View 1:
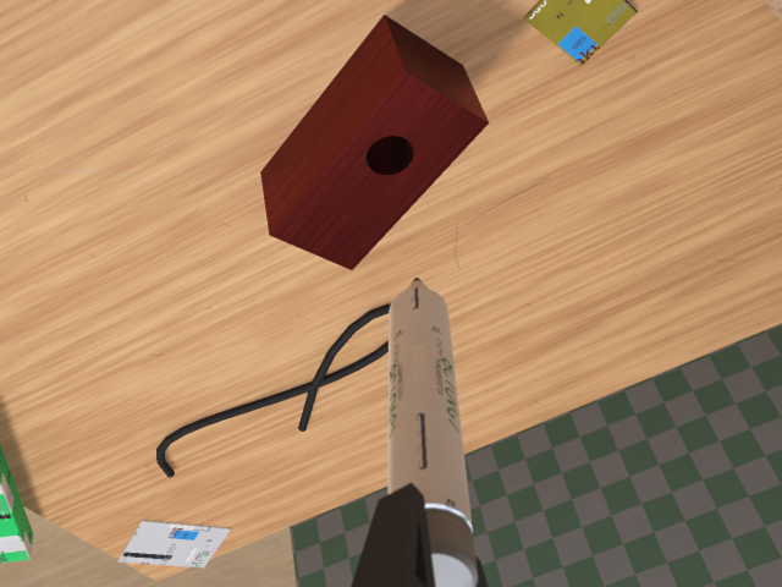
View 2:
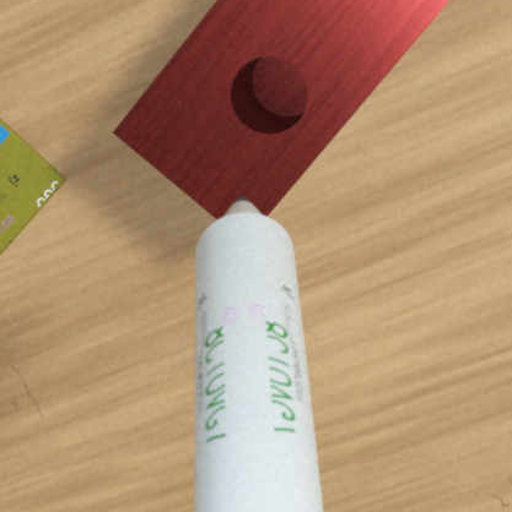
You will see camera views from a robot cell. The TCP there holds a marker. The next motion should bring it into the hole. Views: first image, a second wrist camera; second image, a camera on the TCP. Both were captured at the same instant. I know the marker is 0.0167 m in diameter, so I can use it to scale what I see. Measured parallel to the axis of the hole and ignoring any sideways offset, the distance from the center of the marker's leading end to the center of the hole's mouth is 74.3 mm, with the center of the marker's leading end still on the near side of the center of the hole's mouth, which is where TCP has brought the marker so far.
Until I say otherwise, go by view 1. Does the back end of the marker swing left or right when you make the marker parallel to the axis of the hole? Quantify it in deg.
right, 6°

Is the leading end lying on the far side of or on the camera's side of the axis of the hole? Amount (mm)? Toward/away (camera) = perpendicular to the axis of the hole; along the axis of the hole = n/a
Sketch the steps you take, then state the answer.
Leading end at [416, 279], hole at [390, 155]
Gap along the axis ≈ 74.3 mm
Pushed straight in, it lands at [373, 134]
Its miss has a component of 25.6 px towards the camera
Scale that way ≈ 2.2 px/mm
Offset = 25.6 / 2.2 = 11.6 mm
=> camera's side, 11.6 mm

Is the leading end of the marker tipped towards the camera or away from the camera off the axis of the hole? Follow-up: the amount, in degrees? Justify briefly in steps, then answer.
If it were straight, the marker would be seen about 47° from end-on
It's seen about 28° from end-on
Its back end leans 47 - 28 = 19° towards the camera, so its leading end points away from the camera
=> away, 19°

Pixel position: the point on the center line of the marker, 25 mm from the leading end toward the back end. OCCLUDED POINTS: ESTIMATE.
[419, 322]

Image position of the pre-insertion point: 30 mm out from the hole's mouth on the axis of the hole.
[406, 208]

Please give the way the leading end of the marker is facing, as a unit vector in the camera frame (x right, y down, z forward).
[0.00, -0.48, 0.88]

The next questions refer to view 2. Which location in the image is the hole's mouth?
[269, 95]

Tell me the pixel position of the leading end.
[241, 199]

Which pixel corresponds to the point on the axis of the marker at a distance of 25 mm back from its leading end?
[245, 271]

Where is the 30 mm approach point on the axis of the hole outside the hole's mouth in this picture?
[248, 111]

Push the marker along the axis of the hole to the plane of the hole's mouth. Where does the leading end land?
[293, 141]
